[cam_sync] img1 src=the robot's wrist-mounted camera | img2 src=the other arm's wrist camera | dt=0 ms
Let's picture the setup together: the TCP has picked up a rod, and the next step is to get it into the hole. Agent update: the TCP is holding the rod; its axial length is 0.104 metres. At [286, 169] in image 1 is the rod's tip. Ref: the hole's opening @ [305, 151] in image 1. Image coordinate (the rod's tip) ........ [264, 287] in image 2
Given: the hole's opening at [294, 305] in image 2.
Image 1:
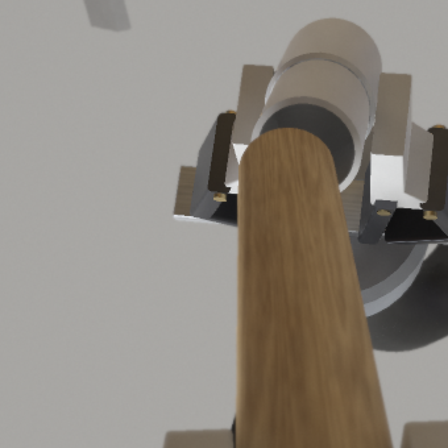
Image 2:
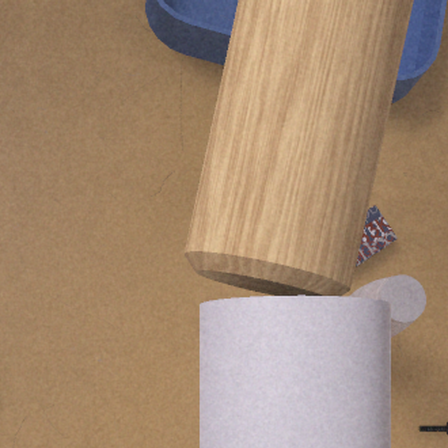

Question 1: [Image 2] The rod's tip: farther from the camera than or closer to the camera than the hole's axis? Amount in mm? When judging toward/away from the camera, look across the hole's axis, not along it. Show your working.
Image 2: tip at [264, 287], hole at [294, 305]
Image 1: tip at [286, 169], hole at [305, 151]
Let g be the gap along the axis, d the offset away from image 2's camera, and s the offset to the right in image 2
s ≈ -4.2 mm
In image 2 it looks 2.6 mm out along the axis: 1.0 g - 0.09 d = 2.6
In image 1 it looks 5.4 mm out along the axis: 0.45 g - 0.87 d - 0.2 s = 5.4
Solving: g = 2.2 mm, d = -4.1 mm
=> 4.1 mm closer

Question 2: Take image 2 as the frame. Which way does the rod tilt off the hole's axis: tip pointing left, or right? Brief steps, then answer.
Tip at [264, 287]
30 mm back along its center line: [310, 72]
If it were straight, that would be at [263, 69]
The difference has a component of 46.4 px right
At about 7.28 px/mm, that's 46.4 / 7.28 = 6.4 mm
Its rear end leans asin(6.4 / 30) = 12° that way, so its tip points left
=> left

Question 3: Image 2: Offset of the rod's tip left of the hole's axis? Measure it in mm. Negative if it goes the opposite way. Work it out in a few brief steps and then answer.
Tip at [264, 287], hole at [294, 305]
Gap along the axis ≈ 2.2 mm
Pushed straight in, it lands at [264, 303]
Its miss has a component of 30.0 px left
Scale that way ≈ 7.12 px/mm
Offset = 30.0 / 7.12 = 4.2 mm
=> 4.2
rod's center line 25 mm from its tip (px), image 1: [291, 225]
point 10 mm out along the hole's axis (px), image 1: [299, 170]
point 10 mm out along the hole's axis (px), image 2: [293, 235]
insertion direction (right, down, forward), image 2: [0.00, 1.00, -0.01]
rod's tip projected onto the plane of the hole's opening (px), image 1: [287, 165]
